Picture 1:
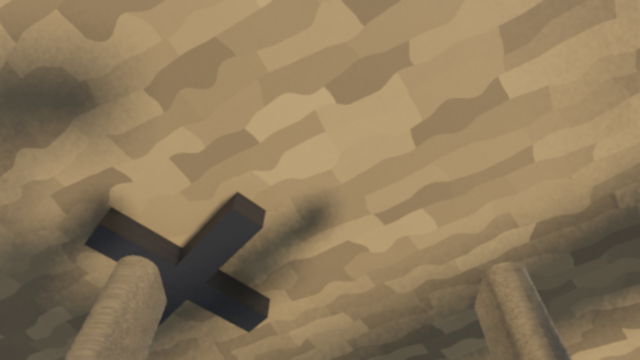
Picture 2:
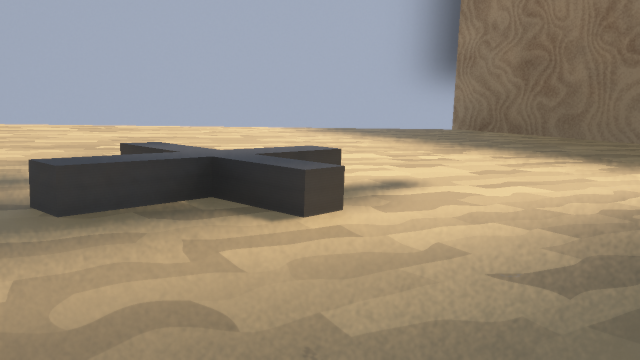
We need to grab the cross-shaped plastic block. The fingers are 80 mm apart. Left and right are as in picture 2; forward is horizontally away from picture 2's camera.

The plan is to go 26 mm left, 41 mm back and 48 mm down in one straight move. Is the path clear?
Yes.
